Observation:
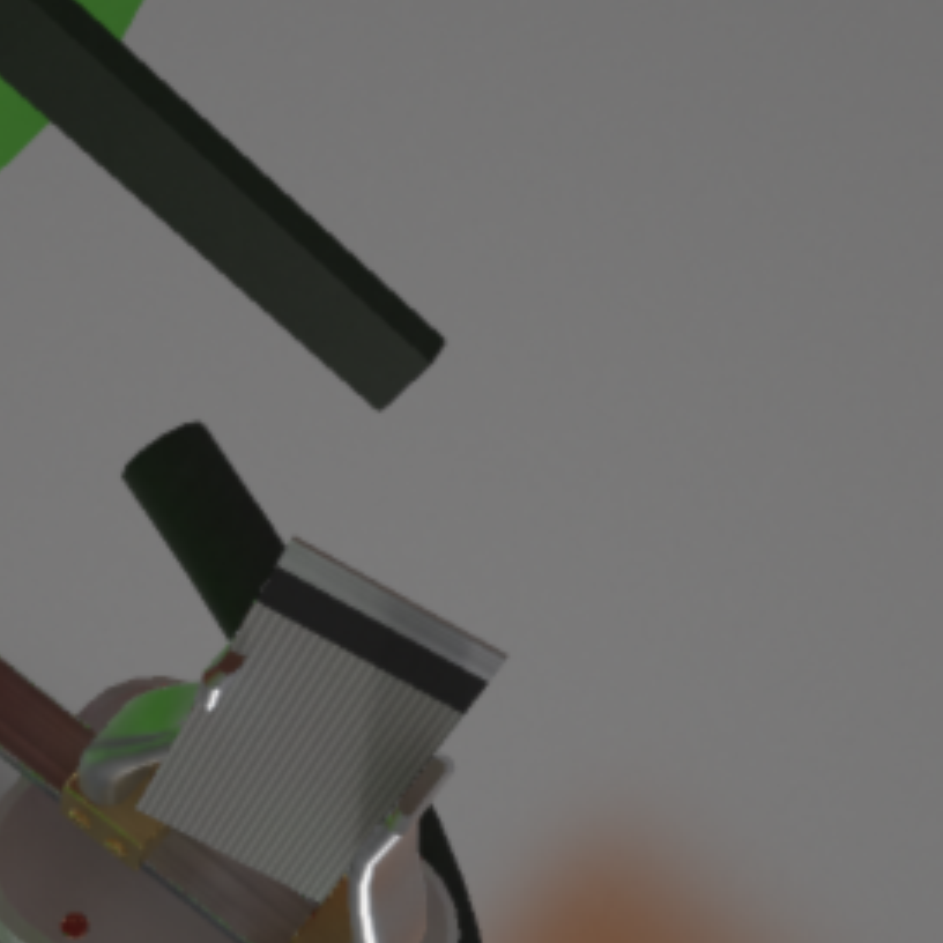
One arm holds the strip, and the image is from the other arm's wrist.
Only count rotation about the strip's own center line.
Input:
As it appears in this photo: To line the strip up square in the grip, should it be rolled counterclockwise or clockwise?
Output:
Clockwise
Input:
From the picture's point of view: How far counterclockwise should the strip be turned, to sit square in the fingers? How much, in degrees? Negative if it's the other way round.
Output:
-14
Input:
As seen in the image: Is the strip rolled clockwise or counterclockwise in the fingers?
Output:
Counterclockwise
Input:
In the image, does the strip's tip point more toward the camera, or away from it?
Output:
Toward
